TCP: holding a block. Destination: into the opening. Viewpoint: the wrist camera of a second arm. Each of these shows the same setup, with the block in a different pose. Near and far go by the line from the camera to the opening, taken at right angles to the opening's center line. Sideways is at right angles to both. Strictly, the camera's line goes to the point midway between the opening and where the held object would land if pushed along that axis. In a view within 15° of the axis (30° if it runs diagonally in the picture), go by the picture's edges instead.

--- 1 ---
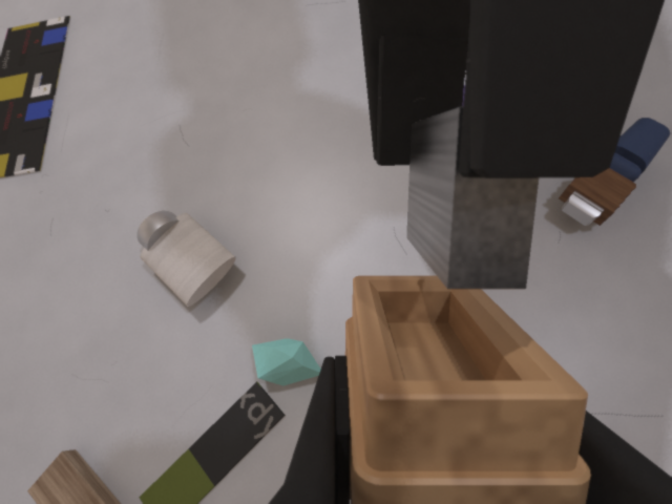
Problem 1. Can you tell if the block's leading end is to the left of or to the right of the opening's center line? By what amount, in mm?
2.2 mm right

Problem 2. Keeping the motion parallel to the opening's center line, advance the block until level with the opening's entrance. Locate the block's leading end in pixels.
(448, 318)

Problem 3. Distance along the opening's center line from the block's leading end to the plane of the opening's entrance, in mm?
10.0 mm

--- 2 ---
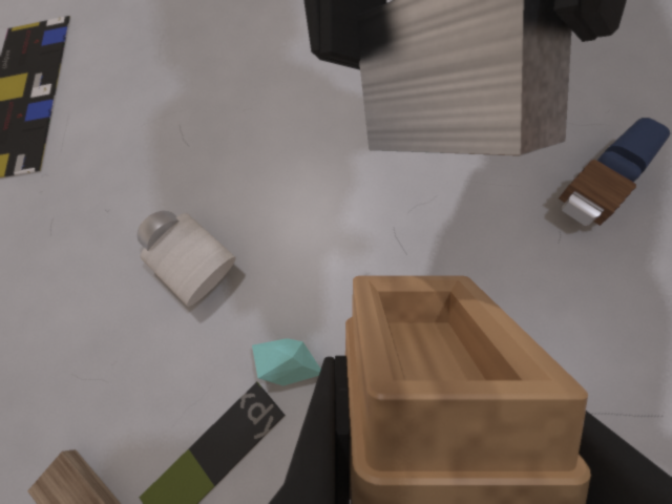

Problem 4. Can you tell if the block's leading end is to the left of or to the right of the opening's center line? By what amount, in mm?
1.0 mm right

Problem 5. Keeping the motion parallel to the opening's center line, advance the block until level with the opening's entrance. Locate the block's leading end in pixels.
(441, 311)

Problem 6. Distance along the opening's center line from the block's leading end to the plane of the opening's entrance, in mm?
26.8 mm

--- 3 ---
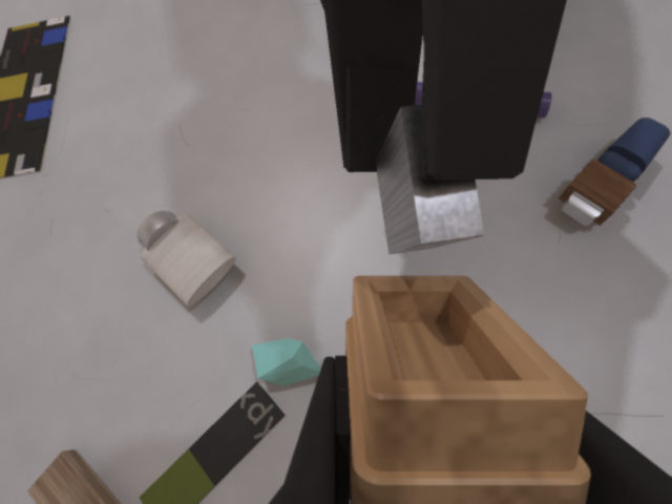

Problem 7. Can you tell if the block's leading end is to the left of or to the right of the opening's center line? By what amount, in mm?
1.9 mm left

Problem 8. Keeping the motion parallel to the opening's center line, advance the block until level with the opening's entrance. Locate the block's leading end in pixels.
(424, 293)

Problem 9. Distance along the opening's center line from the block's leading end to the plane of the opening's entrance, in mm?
9.1 mm

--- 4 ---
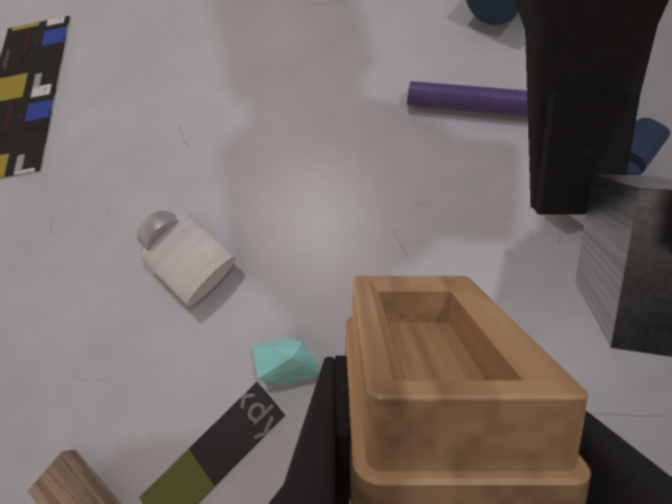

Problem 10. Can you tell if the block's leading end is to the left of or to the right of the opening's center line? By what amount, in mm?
27.2 mm right

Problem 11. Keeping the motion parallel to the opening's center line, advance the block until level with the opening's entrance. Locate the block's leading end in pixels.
(622, 319)

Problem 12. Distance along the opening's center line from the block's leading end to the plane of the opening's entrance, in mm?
1.0 mm

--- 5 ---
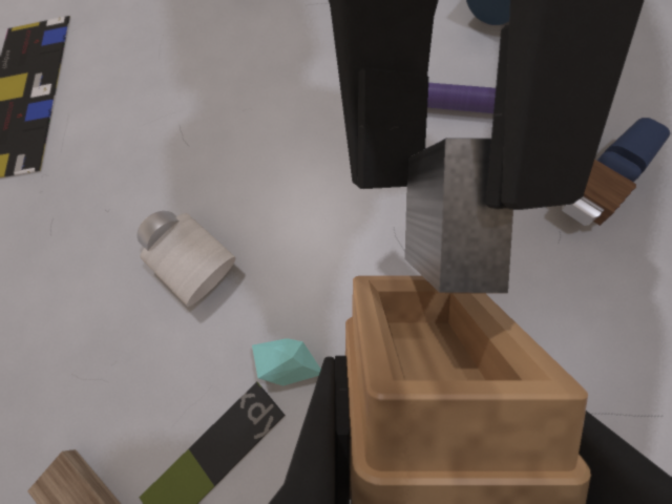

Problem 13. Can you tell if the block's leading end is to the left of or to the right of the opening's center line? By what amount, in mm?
1.4 mm right

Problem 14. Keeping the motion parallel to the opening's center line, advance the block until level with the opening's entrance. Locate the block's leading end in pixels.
(443, 303)

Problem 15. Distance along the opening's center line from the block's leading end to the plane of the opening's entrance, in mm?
5.6 mm

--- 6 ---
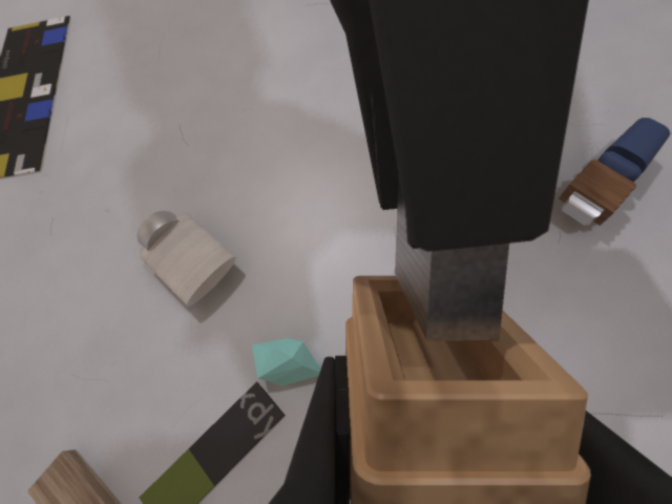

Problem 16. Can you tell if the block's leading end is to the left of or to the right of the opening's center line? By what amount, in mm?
0.1 mm right

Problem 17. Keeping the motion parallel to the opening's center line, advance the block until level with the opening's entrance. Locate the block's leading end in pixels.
(435, 313)

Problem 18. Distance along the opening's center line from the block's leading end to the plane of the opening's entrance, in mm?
2.3 mm

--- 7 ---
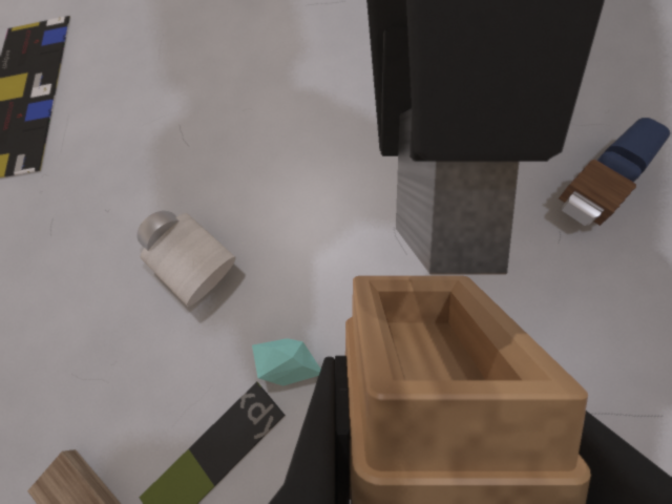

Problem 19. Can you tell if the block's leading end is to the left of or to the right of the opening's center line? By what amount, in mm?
0.0 mm

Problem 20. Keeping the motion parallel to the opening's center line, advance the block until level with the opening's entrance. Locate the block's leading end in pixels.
(434, 316)

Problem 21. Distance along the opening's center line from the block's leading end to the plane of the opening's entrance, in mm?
11.6 mm

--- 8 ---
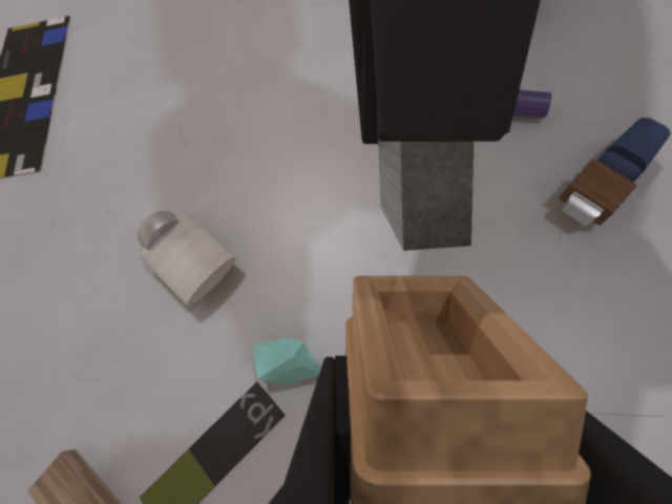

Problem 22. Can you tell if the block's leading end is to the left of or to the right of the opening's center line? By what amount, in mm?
3.7 mm left

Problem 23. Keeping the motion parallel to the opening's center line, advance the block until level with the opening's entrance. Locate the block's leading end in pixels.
(413, 299)

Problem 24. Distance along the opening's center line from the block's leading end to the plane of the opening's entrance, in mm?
14.0 mm
